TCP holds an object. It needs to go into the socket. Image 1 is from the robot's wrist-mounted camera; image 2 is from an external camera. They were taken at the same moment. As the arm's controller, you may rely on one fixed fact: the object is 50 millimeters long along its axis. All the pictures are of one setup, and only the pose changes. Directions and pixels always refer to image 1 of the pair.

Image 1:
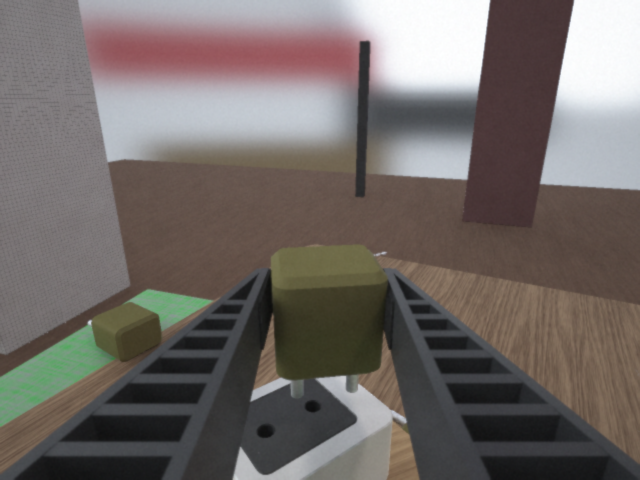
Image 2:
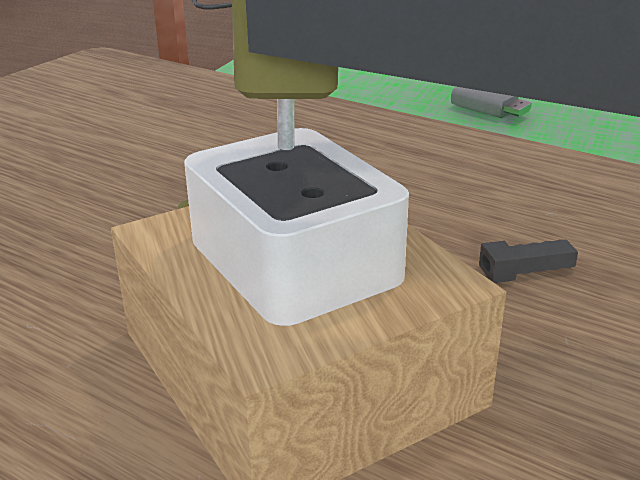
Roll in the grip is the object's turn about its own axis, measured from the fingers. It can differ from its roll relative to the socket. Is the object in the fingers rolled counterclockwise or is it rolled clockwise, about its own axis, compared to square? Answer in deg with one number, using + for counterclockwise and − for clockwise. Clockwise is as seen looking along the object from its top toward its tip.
+8.5
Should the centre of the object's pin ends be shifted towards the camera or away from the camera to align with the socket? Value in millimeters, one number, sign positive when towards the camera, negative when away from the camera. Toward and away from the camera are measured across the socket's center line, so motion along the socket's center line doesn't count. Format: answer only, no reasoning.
+3.1
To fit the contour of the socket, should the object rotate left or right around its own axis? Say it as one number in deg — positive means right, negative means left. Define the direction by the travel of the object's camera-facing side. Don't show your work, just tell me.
+28.4
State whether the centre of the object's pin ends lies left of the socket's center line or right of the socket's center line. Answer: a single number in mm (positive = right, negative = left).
+12.0

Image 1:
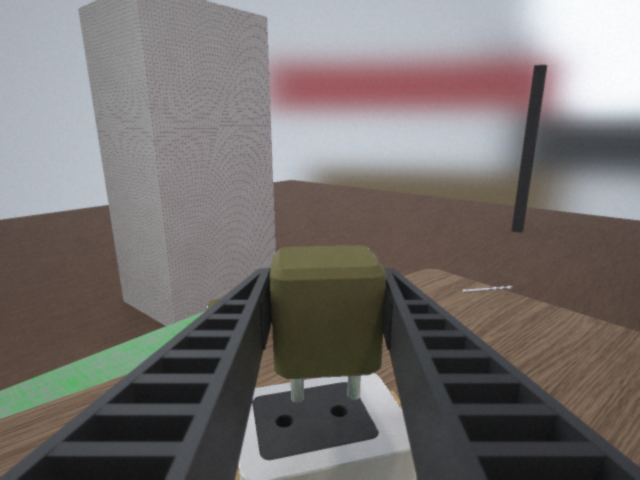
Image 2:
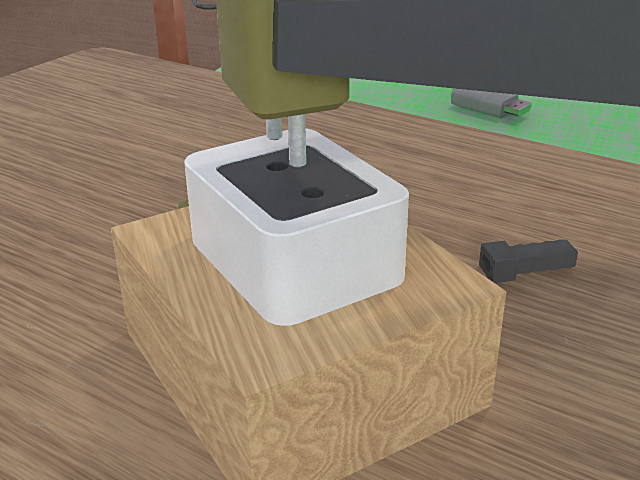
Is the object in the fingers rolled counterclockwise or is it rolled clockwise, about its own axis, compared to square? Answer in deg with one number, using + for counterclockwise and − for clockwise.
+4.8
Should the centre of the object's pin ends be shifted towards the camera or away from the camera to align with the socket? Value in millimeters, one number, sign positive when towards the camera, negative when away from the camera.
+0.9
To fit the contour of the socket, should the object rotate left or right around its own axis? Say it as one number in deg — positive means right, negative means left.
+10.4
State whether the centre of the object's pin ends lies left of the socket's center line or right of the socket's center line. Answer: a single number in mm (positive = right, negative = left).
+4.6
